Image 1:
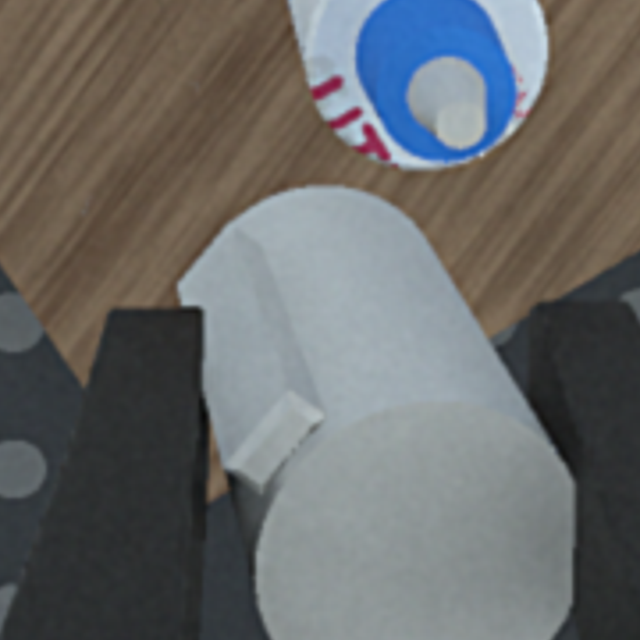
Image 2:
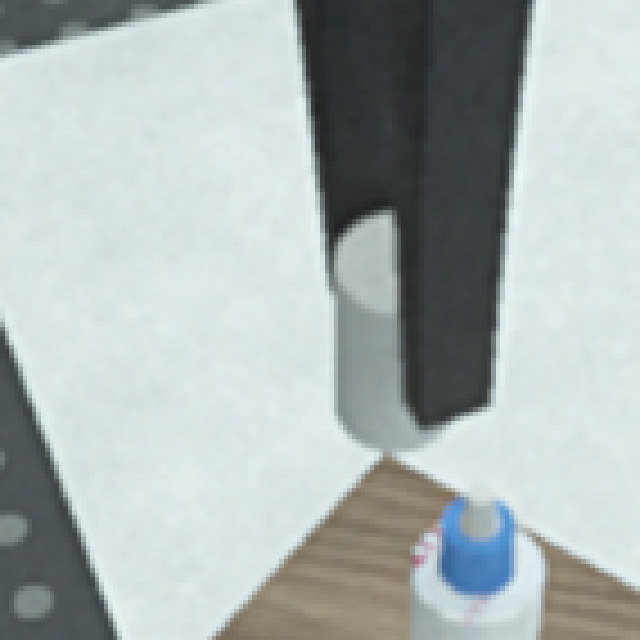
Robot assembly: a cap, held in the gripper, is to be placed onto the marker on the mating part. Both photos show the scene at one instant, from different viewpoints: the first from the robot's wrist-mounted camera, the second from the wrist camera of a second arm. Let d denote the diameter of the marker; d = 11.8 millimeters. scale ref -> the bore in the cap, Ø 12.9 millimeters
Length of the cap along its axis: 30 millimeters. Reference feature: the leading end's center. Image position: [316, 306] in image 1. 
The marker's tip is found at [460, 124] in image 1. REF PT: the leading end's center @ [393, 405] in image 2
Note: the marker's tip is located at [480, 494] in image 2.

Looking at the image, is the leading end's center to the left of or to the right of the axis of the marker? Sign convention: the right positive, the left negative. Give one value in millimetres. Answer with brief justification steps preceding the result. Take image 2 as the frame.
Leading end at [393, 405], marker at [480, 494]
Gap along the axis ≈ 11.4 mm
Pushed straight on, it lands at [394, 457]
Its miss has a component of 87.7 px to the left
Scale that way ≈ 7.07 px/mm
Offset = 87.7 / 7.07 = 12.4 mm
Answer: -12.4

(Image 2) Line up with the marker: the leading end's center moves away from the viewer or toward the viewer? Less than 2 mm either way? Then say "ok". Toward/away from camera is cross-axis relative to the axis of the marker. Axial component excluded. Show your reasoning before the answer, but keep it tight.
Image 2: leading end at [393, 405], marker at [480, 494]
Image 1: leading end at [316, 306], marker at [460, 124]
Let g be the gap along the axis, d the offset away from image 2's camera, and s the offset to the right in image 2
s ≈ -12.4 mm
In image 2 it looks 11.7 mm out along the axis: 0.62 g + 0.78 d + 0.03 s = 11.7
In image 1 it looks 6.6 mm out along the axis: 0.35 g - 0.73 d - 0.59 s = 6.6
Solving: g = 11.4 mm, d = 6.4 mm
Answer: toward

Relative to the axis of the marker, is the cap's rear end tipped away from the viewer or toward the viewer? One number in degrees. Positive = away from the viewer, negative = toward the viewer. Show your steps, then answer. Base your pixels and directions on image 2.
If it were straight, the cap would be seen about 41° from end-on
It's seen about 36° from end-on
Its rear end leans 41 - 36 = 5° toward the viewer, so its leading end points away from the viewer
Answer: -5
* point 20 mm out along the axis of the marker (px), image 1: [511, 231]
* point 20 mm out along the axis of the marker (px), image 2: [486, 400]
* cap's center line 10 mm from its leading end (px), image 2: [396, 361]
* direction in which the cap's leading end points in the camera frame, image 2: [0.02, 0.57, 0.82]
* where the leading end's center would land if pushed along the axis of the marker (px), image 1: [304, 239]
